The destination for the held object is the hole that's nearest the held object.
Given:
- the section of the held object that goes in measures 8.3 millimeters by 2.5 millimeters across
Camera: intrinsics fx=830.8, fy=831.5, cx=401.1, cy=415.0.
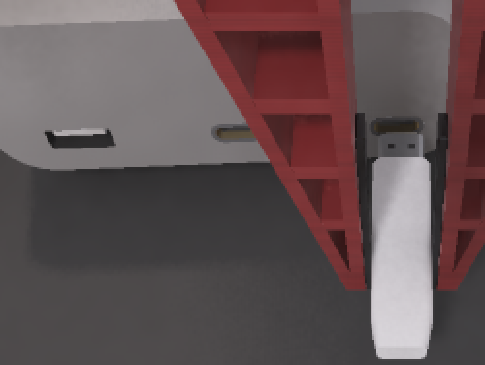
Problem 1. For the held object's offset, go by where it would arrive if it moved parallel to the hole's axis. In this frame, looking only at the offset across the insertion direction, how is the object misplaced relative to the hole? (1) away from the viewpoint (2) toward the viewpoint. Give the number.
2
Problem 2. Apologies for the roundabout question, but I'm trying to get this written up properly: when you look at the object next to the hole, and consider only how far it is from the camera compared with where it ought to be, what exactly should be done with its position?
Move it farther from the camera
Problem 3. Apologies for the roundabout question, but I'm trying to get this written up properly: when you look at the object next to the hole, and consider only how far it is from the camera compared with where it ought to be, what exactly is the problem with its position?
It's too close to the camera
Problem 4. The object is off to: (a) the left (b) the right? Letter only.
b
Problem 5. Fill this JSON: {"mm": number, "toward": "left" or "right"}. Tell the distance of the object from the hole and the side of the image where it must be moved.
{"mm": 1, "toward": "left"}
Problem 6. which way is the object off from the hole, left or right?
right
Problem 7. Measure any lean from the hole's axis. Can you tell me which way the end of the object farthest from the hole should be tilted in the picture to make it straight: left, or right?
Right
